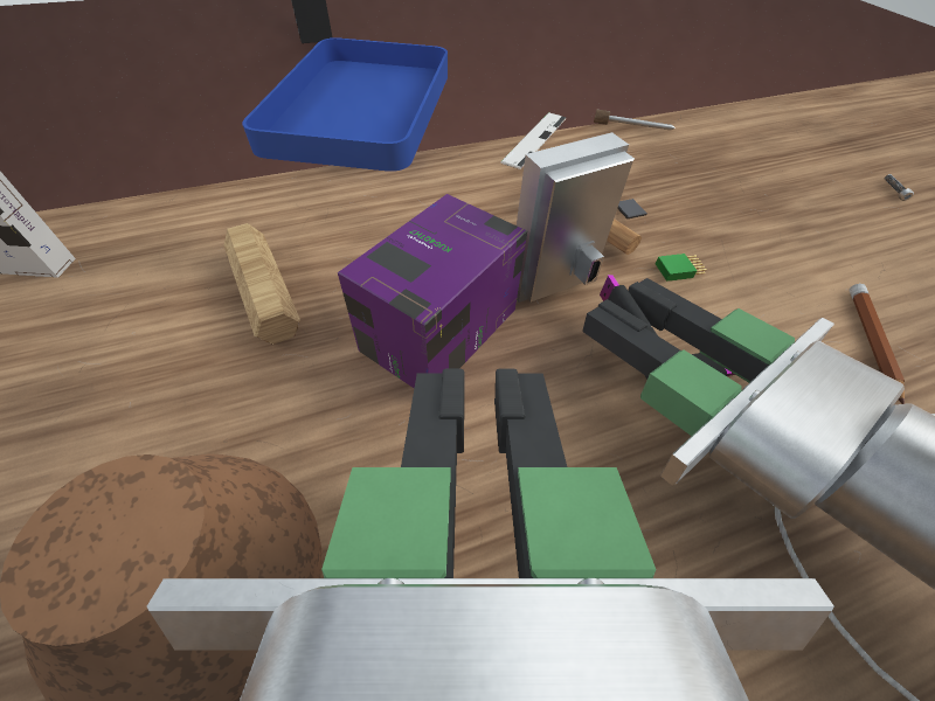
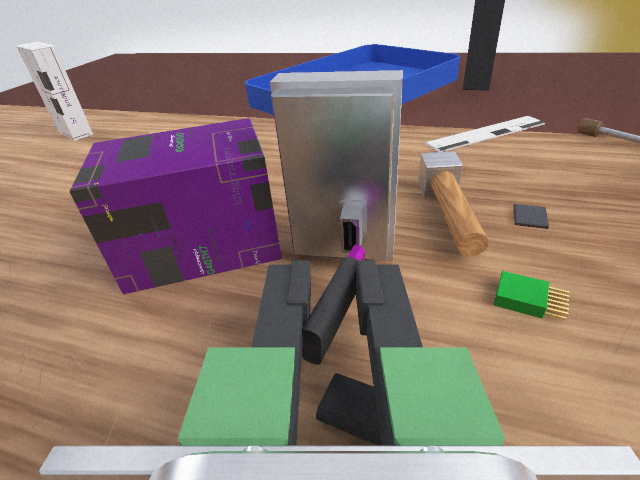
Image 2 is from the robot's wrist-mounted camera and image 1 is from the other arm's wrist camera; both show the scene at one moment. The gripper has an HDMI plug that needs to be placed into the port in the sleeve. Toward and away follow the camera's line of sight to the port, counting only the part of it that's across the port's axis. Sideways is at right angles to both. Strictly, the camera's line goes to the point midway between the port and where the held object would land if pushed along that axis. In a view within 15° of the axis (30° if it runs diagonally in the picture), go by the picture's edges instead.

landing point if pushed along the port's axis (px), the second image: (361, 247)
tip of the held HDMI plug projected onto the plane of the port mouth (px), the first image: (598, 276)
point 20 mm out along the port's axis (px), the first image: (618, 295)
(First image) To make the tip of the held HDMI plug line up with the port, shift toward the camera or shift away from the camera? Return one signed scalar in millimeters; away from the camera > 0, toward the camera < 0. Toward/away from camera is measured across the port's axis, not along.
-7
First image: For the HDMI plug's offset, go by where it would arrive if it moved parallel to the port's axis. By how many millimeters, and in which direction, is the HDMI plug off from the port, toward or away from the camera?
7 mm away from the camera
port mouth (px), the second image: (349, 236)
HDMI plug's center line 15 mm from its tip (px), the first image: (619, 304)
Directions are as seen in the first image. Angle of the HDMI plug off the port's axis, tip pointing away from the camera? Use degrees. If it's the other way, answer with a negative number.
8
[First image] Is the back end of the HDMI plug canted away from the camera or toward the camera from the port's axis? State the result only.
toward
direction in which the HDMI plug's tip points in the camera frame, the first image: [-0.25, -0.77, 0.59]
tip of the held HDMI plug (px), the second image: (359, 258)
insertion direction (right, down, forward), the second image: [0.19, -0.61, 0.77]
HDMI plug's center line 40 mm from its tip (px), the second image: (319, 332)
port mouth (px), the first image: (594, 271)
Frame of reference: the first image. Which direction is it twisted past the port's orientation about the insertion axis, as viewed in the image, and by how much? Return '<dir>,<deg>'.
clockwise,4
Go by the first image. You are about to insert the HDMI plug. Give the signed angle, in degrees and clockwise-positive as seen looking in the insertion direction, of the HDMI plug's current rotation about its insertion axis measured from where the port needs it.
+4°
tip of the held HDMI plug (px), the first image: (607, 284)
